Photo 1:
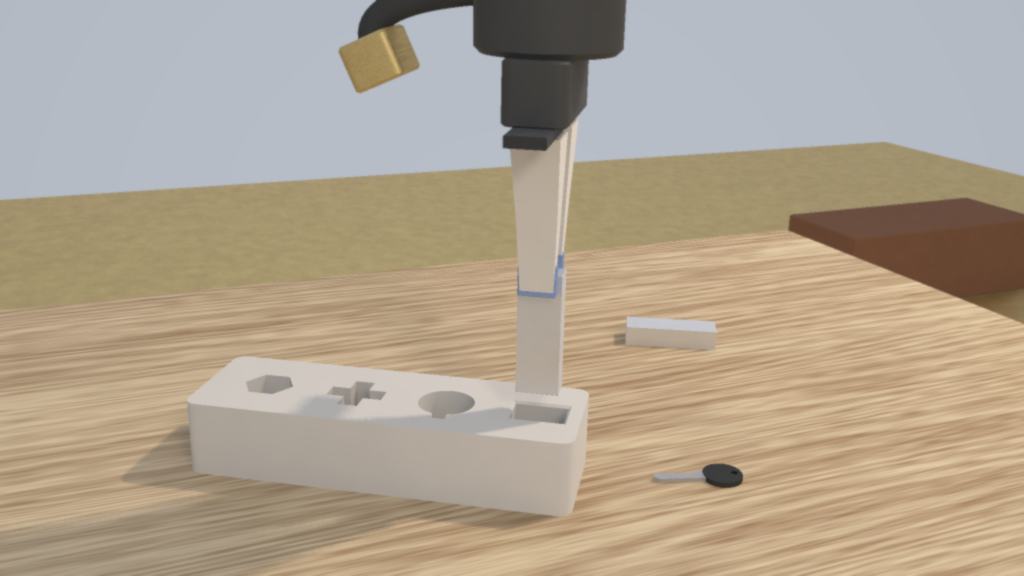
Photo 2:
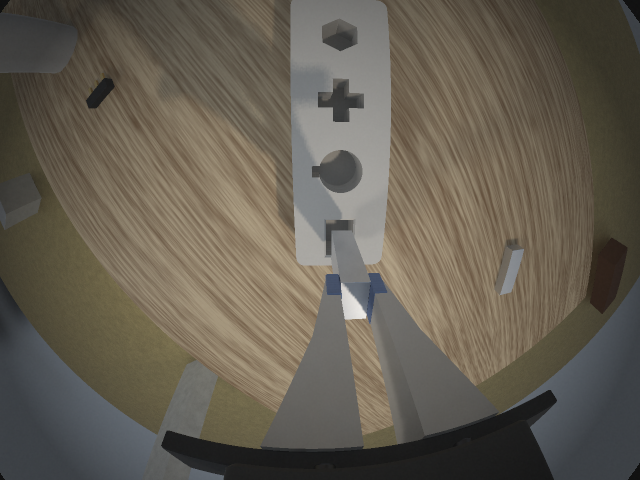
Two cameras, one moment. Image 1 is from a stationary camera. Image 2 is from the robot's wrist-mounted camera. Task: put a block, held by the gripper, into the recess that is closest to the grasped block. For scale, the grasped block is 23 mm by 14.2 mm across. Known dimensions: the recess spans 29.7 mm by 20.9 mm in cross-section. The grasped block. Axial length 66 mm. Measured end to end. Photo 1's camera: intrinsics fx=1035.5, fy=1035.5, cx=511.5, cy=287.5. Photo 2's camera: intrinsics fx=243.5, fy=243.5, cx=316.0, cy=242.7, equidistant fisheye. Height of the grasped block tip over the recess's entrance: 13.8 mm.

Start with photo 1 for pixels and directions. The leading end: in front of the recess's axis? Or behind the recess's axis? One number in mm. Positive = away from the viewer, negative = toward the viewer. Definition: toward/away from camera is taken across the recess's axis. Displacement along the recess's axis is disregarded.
-0.1

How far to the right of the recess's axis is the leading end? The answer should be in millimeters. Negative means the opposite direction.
-0.7

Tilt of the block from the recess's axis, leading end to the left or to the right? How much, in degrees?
0 degrees
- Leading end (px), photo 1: (538, 388)
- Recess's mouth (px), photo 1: (539, 412)
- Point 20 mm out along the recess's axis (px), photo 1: (540, 377)
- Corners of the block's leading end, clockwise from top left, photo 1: (519, 381), (561, 385), (557, 396), (515, 391)
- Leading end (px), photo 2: (341, 245)
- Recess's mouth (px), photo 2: (339, 238)
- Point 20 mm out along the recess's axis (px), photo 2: (342, 249)
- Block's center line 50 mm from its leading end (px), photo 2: (350, 283)
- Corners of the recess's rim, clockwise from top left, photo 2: (326, 220), (353, 220), (351, 255), (326, 255)
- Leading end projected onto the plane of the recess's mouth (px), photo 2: (339, 237)
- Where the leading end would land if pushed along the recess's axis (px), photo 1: (537, 412)
